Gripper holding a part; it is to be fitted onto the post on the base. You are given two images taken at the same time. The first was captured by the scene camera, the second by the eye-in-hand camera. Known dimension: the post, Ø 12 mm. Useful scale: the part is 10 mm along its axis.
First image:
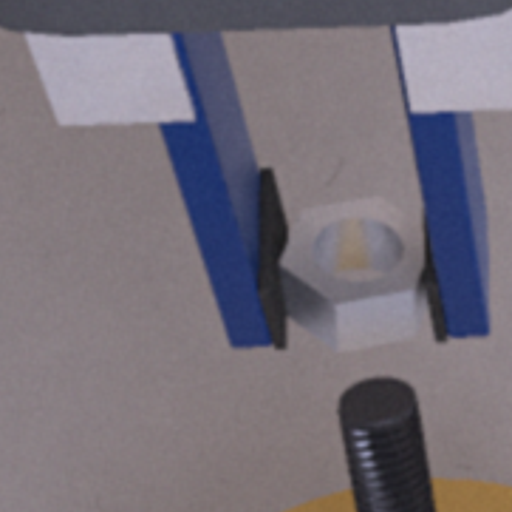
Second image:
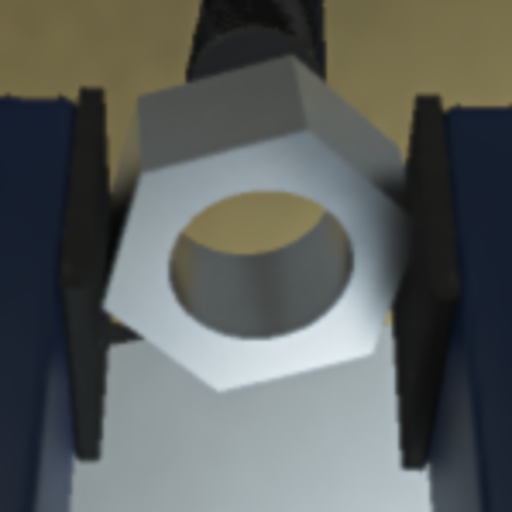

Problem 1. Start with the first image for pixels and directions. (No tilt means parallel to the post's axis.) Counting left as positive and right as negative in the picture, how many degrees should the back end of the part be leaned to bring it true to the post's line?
5°
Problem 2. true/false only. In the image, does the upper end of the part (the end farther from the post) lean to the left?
false
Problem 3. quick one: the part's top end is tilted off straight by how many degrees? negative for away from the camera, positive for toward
+11°
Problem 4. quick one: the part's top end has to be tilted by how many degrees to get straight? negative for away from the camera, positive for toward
-11°
